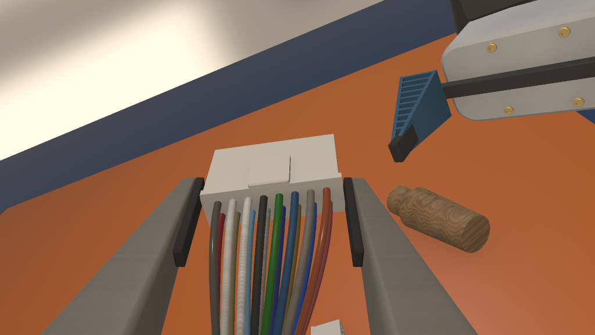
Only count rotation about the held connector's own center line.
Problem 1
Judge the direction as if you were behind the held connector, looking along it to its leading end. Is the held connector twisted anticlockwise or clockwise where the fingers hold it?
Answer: Anticlockwise
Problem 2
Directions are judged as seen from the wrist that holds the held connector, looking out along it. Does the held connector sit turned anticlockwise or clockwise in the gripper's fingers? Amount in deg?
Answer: 9 degrees anticlockwise
